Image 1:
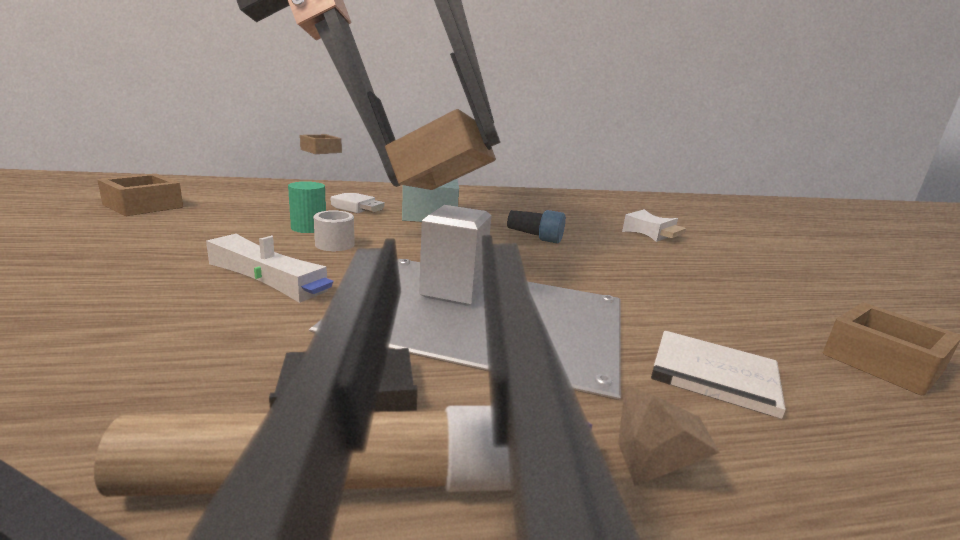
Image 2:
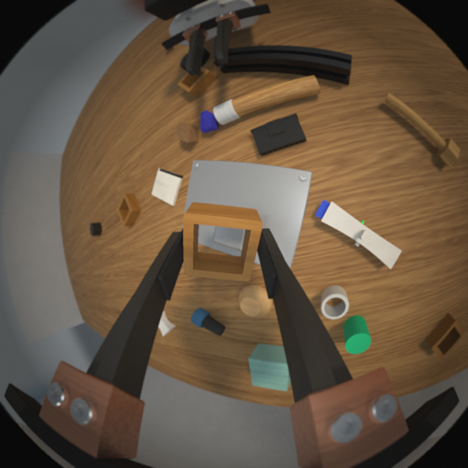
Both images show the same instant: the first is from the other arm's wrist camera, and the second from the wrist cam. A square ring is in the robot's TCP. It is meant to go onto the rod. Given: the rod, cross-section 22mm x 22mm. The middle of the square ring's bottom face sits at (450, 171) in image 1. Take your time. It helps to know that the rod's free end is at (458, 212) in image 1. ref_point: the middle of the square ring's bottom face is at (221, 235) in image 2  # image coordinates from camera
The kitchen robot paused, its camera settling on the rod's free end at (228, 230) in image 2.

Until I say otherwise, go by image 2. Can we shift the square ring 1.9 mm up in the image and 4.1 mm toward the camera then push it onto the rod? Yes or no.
No. That move goes the wrong way. Swing the square ring's back end 26° up in the image and 24° away from the camera, pivoting on its leading end. Shift the square ring 1.9 mm up in the image and 4.1 mm away from the camera. Then slide it straight on.
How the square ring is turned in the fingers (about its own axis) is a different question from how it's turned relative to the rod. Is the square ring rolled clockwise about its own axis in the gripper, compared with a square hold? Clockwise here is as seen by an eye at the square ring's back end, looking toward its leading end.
Yes
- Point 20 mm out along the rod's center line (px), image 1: (461, 162)
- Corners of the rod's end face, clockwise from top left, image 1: (428, 215), (444, 204), (486, 211), (474, 222)
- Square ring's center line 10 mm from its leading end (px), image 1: (441, 147)
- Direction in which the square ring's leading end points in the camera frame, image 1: [0.35, 0.93, -0.03]
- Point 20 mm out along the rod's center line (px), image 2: (209, 233)
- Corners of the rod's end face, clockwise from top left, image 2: (218, 211), (245, 218), (239, 249), (213, 240)
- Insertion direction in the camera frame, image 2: [0.45, -0.12, 0.89]
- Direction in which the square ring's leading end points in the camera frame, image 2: [-0.03, -0.47, 0.88]
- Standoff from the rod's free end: 15.7 mm
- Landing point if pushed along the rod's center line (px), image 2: (235, 232)
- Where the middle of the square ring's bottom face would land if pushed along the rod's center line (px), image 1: (447, 211)
